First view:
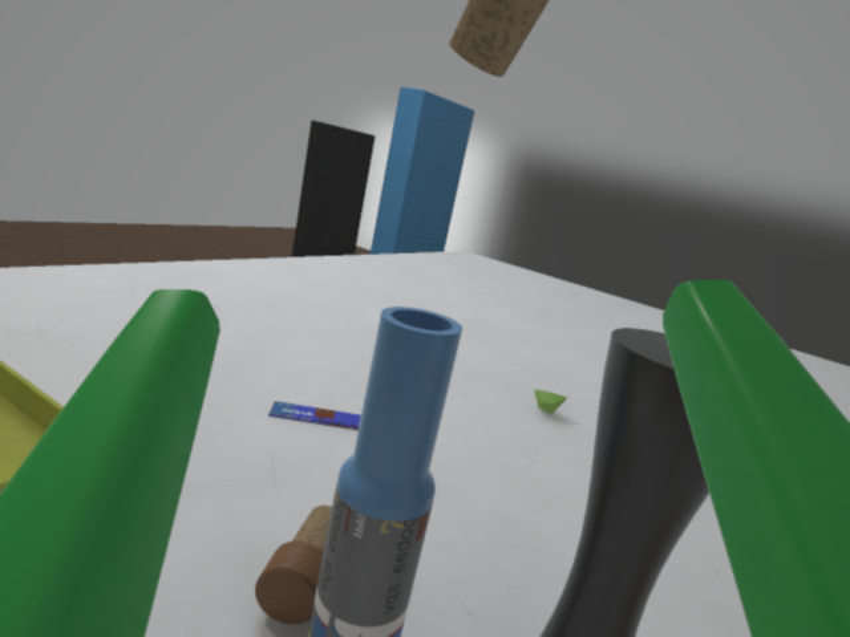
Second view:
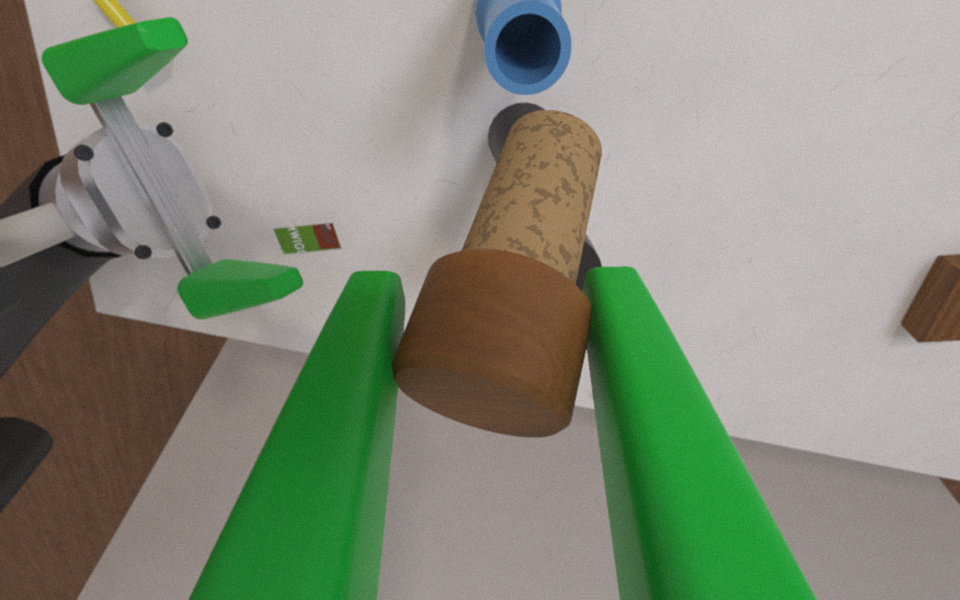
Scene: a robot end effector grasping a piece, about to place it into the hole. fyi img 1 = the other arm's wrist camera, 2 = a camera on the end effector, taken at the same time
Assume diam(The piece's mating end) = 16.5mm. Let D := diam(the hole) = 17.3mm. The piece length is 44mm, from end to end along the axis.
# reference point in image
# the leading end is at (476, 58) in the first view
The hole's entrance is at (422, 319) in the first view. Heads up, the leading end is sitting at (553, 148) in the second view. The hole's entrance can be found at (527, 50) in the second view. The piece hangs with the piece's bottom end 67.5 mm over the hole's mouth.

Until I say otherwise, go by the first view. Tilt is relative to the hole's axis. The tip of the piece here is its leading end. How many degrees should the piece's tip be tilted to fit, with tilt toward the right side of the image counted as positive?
17.3°
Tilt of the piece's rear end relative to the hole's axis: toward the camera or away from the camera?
Toward
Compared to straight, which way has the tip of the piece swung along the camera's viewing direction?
Away from the camera
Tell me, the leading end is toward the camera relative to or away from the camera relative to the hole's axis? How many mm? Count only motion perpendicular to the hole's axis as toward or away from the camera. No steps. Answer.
0 mm
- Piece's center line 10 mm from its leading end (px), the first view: (498, 18)
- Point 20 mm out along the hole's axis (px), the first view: (437, 249)
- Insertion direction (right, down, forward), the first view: [-0.20, 0.94, 0.27]
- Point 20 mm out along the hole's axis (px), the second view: (533, 70)
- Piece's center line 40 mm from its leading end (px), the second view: (485, 374)
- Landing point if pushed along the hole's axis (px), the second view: (527, 49)
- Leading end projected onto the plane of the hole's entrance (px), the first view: (421, 319)
